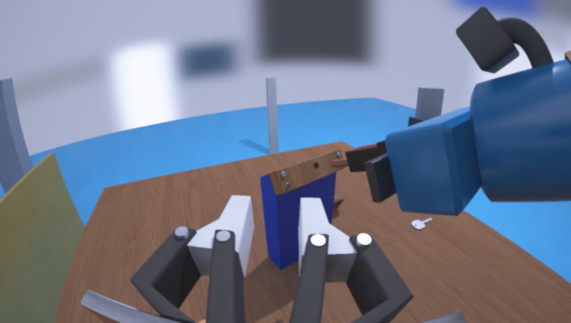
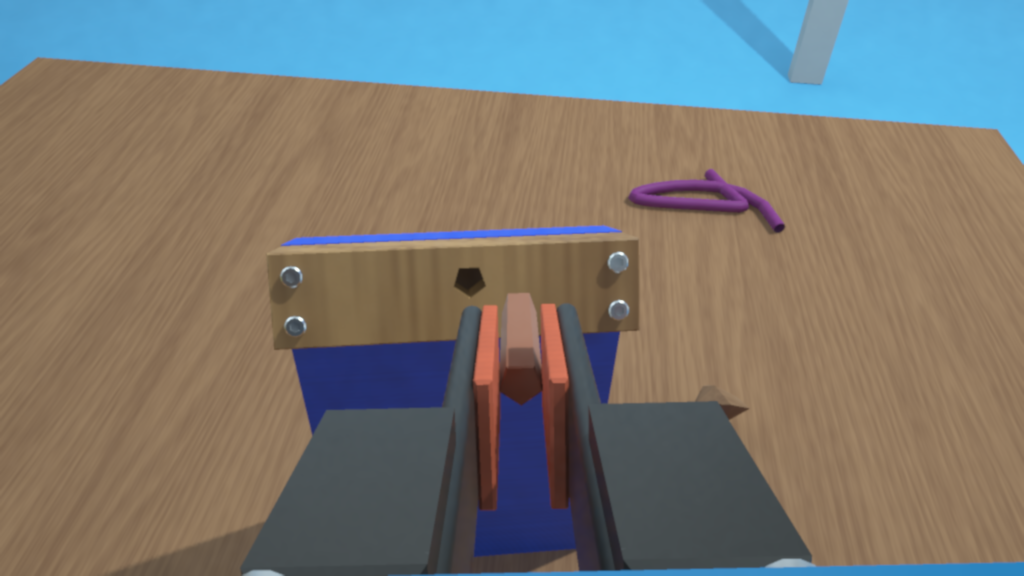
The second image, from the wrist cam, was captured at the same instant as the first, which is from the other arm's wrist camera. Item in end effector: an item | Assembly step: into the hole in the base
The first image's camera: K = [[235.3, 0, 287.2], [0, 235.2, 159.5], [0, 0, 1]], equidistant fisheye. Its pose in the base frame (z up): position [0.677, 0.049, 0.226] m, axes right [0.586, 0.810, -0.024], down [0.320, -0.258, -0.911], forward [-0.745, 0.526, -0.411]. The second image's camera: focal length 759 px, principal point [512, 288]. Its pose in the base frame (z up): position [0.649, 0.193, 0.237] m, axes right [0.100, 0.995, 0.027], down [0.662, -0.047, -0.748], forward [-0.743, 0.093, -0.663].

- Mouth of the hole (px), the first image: [316, 165]
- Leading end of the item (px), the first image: [333, 163]
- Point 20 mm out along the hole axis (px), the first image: [328, 161]
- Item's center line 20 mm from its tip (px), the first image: [345, 162]
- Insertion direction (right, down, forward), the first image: [-0.48, 0.23, 0.85]
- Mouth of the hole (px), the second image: [469, 281]
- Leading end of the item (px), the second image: [518, 306]
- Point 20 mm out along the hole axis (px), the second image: [473, 295]
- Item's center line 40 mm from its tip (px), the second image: [520, 378]
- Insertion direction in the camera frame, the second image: [-0.10, -0.15, 0.98]
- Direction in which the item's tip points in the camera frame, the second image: [0.00, -0.28, 0.96]
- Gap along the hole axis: 14 mm
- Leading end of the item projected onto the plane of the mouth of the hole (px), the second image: [512, 296]
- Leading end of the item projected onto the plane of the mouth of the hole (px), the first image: [324, 166]
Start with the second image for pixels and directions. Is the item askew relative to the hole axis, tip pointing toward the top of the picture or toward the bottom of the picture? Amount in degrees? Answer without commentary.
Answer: Up, 8°
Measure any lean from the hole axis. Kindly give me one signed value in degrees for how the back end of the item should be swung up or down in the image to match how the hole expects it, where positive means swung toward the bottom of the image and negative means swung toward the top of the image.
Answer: -8°
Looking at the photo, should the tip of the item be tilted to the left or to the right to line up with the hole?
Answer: To the left.
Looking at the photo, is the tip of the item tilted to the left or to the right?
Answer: To the right.
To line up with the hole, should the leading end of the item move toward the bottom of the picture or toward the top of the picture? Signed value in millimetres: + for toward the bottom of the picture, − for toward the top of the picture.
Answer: -4
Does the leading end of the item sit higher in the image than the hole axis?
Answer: No
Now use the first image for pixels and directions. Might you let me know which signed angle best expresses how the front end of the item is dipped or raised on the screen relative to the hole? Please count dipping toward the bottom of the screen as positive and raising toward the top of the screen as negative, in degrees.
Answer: -7°
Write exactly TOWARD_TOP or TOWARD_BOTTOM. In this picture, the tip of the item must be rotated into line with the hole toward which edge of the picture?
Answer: TOWARD_BOTTOM
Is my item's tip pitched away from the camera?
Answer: Yes.
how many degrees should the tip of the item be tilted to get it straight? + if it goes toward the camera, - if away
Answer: +6°
